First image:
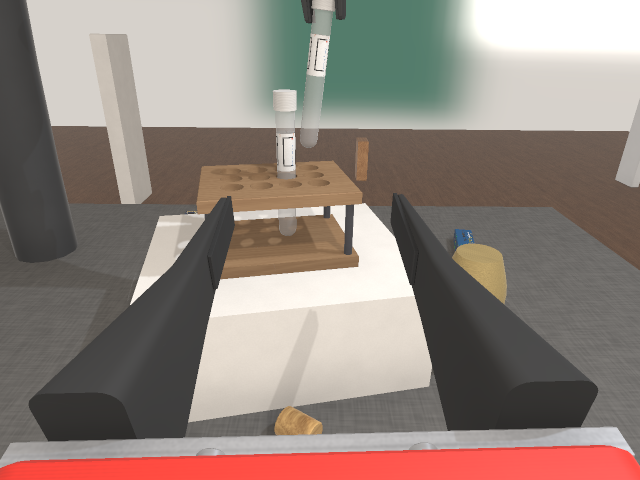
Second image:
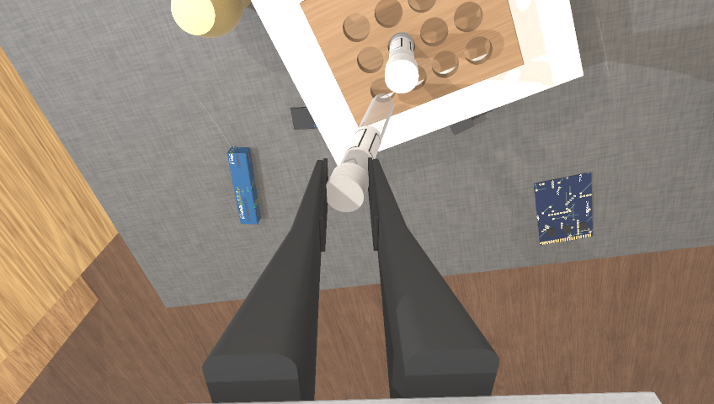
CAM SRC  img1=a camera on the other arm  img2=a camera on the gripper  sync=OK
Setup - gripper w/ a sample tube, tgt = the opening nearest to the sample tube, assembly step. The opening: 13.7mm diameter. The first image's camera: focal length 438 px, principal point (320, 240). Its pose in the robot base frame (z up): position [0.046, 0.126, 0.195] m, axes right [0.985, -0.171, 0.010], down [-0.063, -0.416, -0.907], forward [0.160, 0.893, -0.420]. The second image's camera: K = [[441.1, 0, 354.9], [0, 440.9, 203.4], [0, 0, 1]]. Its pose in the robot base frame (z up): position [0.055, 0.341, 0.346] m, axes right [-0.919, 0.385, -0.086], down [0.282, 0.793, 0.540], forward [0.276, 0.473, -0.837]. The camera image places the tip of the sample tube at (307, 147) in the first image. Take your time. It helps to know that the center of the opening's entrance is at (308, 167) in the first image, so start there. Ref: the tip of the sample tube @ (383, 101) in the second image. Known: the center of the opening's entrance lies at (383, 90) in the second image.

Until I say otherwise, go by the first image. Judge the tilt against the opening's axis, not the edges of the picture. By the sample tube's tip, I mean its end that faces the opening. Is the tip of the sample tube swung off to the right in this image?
No.
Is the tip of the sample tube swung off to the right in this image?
No.
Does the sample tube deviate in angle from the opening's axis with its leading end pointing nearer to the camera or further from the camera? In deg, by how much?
further, 2°
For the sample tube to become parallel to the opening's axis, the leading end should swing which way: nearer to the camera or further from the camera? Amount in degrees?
nearer, 2°
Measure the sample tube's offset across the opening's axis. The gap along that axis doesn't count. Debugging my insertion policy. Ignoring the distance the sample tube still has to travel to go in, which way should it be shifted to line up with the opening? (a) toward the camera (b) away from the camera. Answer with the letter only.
a
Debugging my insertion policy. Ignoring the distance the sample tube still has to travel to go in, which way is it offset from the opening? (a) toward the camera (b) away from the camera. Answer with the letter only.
b
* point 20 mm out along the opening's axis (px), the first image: (308, 137)
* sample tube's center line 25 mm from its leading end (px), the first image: (312, 109)
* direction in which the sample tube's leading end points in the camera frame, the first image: [-0.12, 0.89, 0.44]
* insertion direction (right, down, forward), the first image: [-0.01, 0.91, 0.42]
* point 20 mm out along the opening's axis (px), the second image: (381, 103)
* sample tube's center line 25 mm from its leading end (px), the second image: (375, 120)
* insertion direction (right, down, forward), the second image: [0.09, -0.54, 0.84]
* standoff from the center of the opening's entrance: 13 mm
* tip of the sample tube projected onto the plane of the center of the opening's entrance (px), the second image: (384, 93)
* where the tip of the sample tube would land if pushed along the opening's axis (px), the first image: (307, 166)
